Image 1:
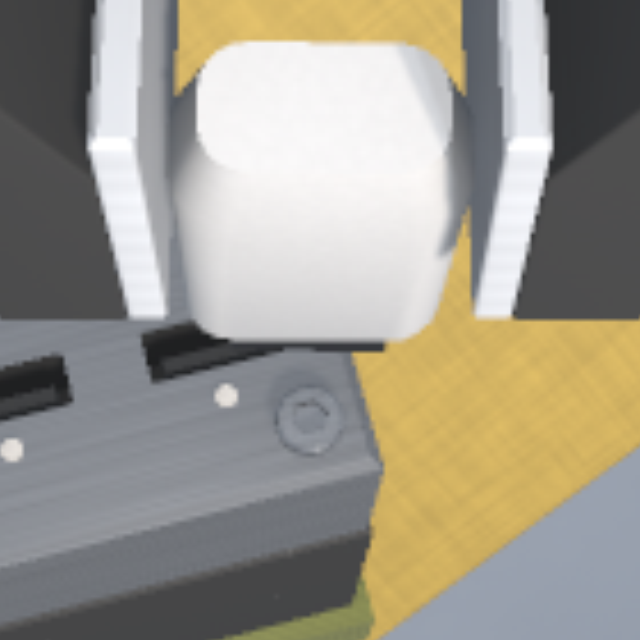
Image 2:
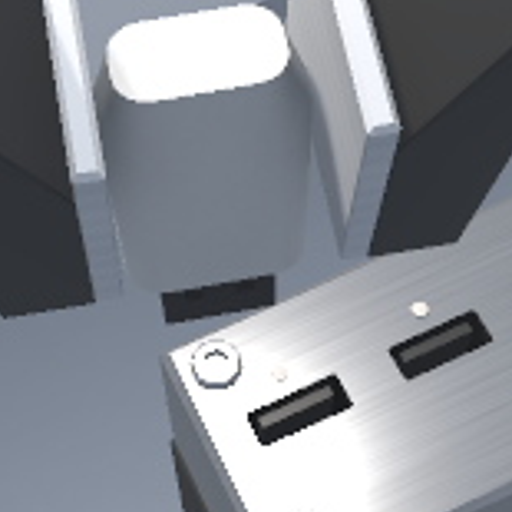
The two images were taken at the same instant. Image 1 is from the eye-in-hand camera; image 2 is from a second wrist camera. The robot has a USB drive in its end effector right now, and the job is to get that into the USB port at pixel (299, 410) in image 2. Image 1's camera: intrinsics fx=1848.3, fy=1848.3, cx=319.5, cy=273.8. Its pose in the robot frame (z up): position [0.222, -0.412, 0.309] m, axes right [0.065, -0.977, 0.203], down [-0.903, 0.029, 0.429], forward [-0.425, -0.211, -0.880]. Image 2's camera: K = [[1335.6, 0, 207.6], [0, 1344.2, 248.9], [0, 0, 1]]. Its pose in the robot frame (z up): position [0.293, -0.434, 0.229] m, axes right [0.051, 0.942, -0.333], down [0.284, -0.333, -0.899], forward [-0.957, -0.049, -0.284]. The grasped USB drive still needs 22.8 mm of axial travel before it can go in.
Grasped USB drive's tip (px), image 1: (308, 323)
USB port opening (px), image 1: (212, 342)
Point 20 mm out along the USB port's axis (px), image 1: (205, 272)
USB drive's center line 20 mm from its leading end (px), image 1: (314, 238)
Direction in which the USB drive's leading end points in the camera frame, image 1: [-0.03, 0.31, 0.95]
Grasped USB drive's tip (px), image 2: (217, 297)
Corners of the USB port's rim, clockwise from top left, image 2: (244, 414), (335, 372), (354, 406), (262, 449)
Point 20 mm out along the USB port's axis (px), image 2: (301, 337)
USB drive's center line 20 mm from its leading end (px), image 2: (209, 199)
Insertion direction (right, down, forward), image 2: [0.04, 0.49, 0.87]
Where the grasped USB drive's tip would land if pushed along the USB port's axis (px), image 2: (224, 384)
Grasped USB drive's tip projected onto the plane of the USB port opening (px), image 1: (303, 397)
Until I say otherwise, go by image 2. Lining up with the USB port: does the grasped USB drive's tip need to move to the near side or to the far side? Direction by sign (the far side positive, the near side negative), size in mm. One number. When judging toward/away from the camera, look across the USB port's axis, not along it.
-3.6
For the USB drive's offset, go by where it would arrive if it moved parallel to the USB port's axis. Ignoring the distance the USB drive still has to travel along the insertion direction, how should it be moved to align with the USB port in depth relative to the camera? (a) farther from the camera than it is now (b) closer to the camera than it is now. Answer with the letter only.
b
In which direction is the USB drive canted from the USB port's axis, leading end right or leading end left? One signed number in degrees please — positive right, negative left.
0
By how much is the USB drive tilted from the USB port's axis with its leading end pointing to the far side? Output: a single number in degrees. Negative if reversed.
0
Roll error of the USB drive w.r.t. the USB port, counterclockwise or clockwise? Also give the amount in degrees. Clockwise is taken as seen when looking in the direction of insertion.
15° clockwise
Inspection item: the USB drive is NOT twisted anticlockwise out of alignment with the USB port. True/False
True
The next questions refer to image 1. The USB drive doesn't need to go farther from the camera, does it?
Yes, it does.
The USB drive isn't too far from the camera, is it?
No, it isn't.
